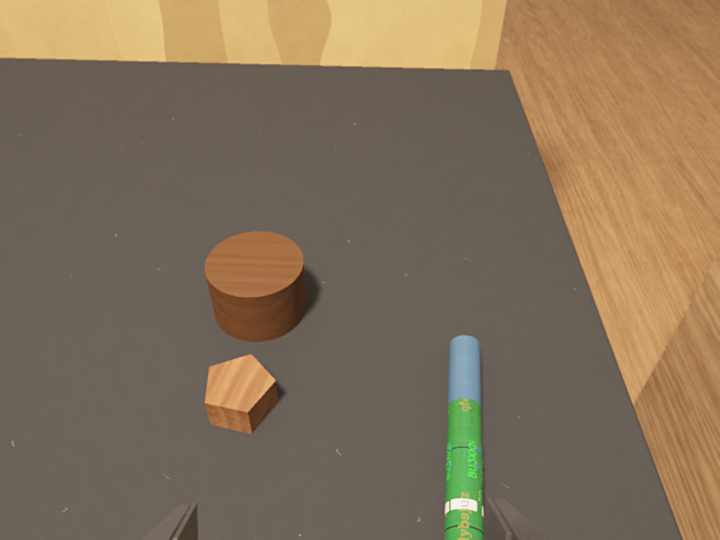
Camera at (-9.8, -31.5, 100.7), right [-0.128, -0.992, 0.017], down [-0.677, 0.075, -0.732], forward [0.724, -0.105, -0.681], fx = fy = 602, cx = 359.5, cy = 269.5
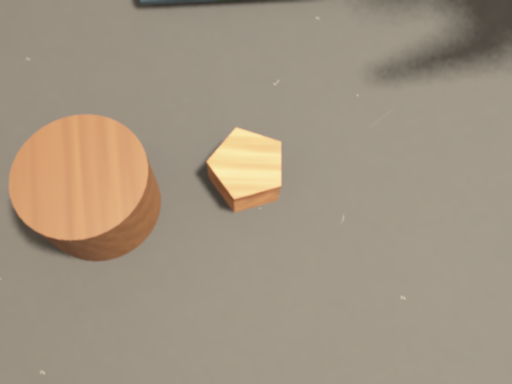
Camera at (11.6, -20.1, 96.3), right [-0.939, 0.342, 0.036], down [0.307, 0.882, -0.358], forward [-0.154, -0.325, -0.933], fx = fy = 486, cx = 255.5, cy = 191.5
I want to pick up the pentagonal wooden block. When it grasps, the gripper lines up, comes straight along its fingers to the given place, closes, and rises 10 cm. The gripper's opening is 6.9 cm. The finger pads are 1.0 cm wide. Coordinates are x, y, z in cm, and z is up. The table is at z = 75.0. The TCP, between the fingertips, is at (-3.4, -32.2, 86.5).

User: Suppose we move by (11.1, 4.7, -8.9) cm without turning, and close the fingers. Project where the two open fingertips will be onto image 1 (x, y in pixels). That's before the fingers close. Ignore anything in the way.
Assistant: (142, 384) and (291, 383)

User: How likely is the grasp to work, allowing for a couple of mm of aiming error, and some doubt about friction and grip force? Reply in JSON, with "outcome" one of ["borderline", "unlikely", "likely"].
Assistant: {"outcome": "unlikely"}

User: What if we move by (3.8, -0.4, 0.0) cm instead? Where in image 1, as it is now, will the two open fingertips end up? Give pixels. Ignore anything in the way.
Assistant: (221, 388) and (462, 385)

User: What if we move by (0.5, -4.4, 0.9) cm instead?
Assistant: (381, 463) and (662, 458)

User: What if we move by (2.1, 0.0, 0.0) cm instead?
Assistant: (203, 444) and (464, 440)
